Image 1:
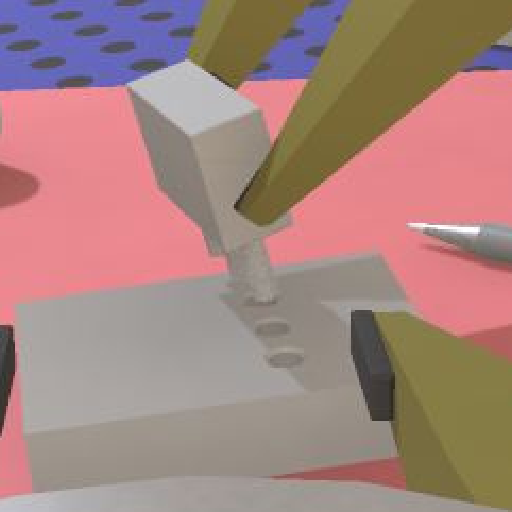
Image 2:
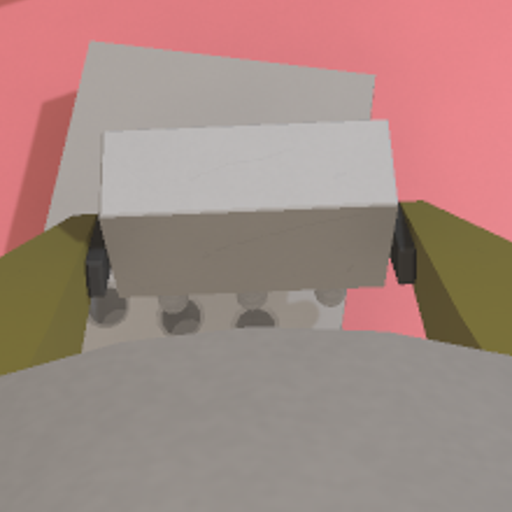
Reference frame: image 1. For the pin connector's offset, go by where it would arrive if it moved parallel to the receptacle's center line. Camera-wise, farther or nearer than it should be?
Farther
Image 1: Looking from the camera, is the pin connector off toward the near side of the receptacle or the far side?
Far side
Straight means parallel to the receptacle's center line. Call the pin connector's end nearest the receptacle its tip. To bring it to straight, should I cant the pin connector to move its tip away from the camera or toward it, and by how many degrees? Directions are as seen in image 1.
Tip toward the camera, 2°
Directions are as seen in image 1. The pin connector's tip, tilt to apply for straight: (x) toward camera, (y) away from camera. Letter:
x
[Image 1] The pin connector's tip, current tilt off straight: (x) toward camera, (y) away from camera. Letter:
y
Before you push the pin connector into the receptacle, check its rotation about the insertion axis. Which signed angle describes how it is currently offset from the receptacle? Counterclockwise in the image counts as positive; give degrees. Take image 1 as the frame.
+12°
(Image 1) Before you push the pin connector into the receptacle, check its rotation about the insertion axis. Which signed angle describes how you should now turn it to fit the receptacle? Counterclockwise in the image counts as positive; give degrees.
-12°
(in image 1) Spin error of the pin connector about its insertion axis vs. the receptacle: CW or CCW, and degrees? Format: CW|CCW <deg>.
CCW 12
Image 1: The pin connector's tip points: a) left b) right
b
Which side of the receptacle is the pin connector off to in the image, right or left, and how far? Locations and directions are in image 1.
Left, 4.6 mm
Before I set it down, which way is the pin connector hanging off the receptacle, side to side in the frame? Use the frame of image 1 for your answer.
Left
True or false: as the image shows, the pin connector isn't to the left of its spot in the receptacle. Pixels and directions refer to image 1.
False
